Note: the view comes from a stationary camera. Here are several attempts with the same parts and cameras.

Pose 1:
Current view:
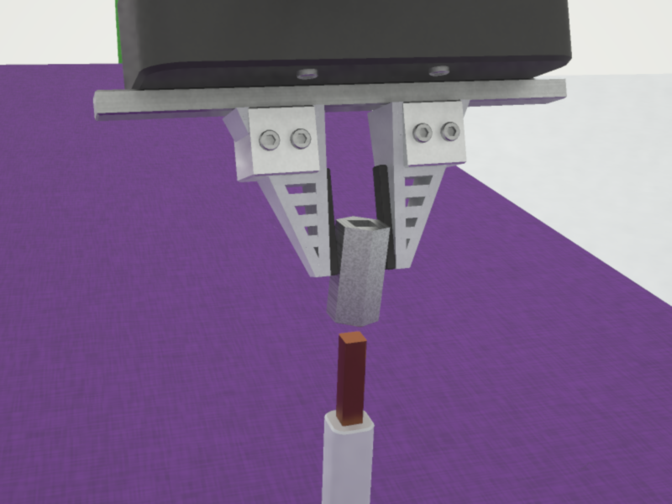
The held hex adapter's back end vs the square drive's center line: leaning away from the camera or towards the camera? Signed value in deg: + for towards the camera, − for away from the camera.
-5
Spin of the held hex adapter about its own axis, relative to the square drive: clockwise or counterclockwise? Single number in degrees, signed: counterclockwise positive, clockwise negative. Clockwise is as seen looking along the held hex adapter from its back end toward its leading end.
0
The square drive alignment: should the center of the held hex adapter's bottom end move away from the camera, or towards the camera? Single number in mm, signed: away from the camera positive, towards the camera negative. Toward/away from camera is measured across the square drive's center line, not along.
3.9
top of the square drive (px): (352, 337)
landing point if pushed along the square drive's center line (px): (351, 343)

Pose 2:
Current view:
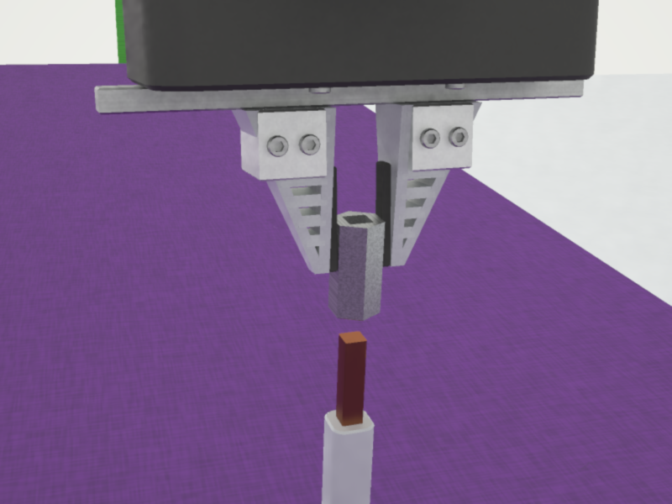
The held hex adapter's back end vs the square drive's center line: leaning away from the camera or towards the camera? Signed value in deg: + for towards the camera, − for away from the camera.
0
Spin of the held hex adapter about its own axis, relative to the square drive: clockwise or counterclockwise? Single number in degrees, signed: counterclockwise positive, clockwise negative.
0
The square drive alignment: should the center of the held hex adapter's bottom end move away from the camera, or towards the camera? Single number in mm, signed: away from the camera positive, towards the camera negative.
0.0
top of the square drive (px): (352, 337)
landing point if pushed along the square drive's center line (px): (352, 337)

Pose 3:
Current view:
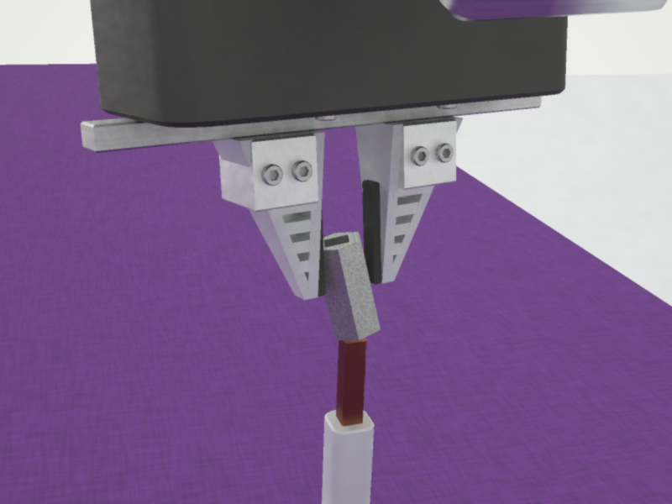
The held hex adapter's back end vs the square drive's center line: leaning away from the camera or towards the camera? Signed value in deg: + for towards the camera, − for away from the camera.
-1
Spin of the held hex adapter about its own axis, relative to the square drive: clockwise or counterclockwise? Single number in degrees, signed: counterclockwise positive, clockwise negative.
-15
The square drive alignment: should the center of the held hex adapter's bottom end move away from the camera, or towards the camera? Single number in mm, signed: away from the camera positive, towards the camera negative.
2.3
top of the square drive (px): (352, 337)
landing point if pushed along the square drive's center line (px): (356, 341)

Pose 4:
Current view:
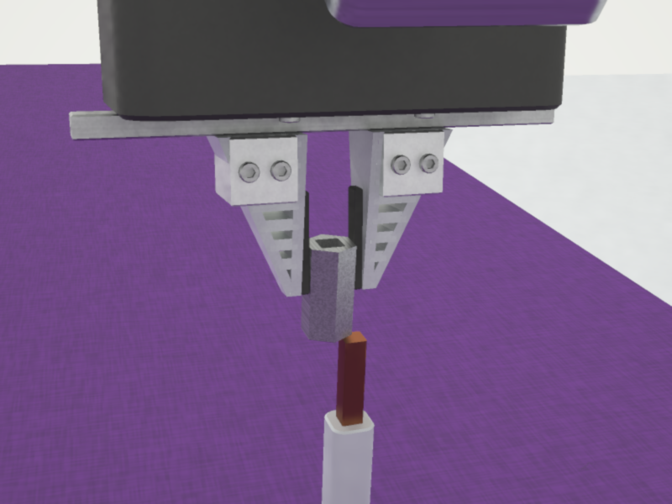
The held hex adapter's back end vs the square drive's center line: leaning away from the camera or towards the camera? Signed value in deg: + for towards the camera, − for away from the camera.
0
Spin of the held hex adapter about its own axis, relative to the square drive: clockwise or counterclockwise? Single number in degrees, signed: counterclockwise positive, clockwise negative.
0
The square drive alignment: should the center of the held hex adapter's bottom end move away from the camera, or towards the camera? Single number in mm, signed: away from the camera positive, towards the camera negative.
-0.6
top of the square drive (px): (352, 337)
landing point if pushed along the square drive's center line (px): (326, 335)

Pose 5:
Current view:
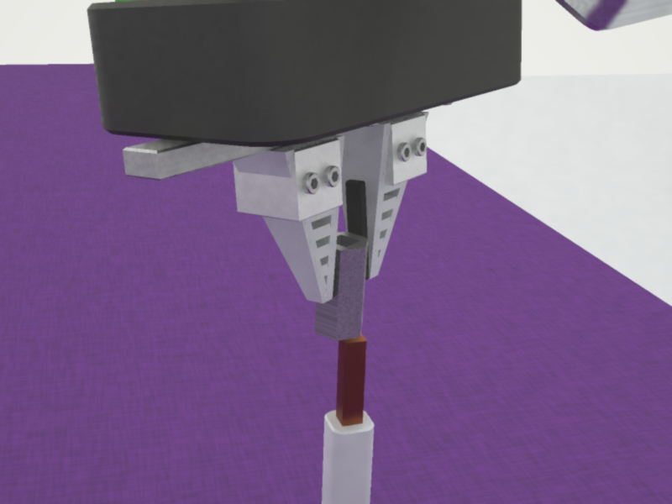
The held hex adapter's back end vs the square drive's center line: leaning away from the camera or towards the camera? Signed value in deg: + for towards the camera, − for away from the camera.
1
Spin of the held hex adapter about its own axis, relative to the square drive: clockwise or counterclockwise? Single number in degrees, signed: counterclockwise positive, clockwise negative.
34
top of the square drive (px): (352, 337)
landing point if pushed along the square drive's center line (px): (338, 336)

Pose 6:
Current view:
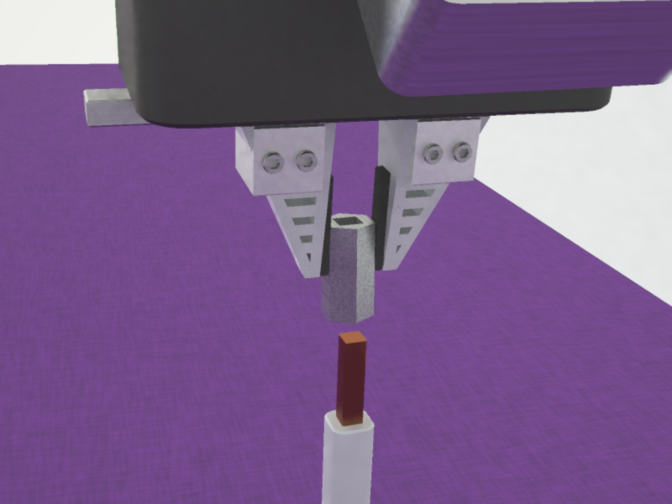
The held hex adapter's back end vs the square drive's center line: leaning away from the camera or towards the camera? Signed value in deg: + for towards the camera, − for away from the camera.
-1
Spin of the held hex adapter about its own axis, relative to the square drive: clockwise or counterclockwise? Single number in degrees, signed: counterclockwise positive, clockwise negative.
-1
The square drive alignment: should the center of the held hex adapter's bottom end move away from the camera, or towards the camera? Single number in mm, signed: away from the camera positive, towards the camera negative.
2.4
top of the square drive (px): (352, 337)
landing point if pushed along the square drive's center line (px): (346, 340)
